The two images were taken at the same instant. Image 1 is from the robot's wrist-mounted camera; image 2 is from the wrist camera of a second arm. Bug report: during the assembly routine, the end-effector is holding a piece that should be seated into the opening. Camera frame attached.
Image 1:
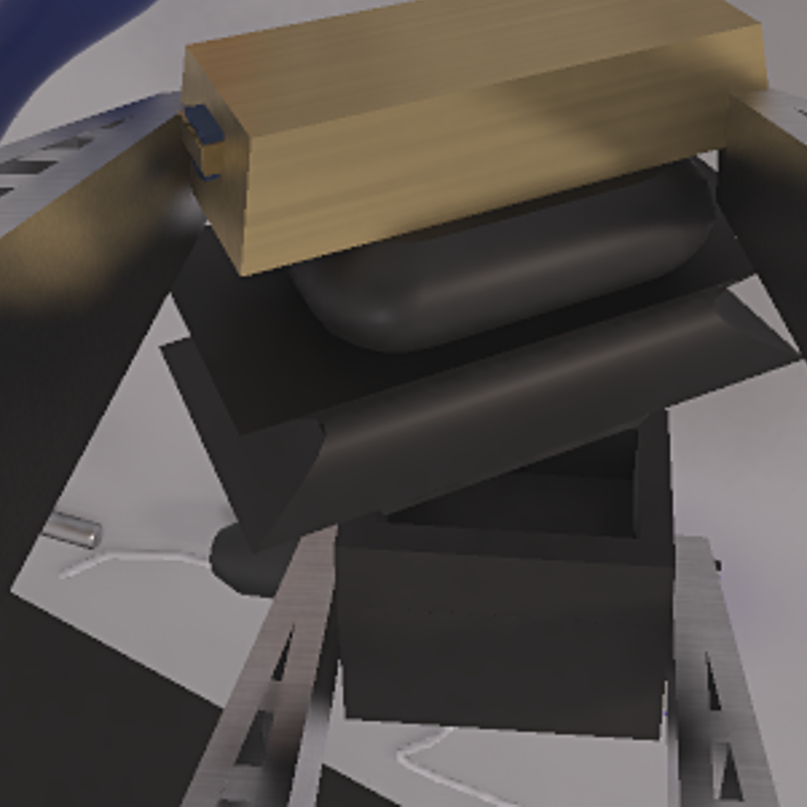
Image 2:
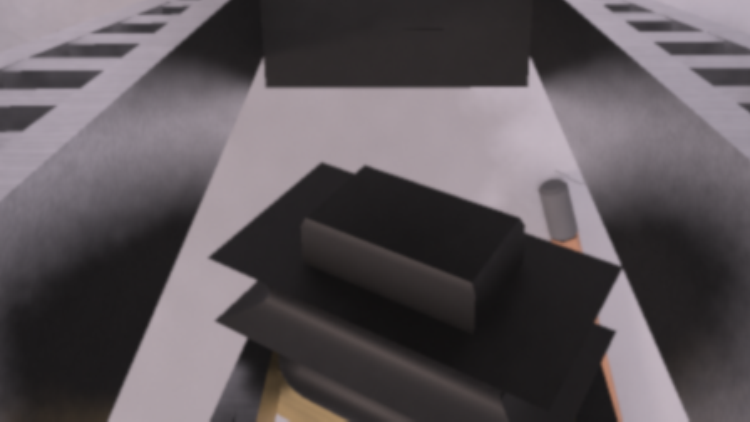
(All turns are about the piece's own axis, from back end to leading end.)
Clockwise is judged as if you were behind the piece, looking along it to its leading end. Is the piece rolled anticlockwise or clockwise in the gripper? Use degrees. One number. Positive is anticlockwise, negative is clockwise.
25

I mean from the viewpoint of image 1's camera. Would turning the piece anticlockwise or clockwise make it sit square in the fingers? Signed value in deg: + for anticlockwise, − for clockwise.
-25
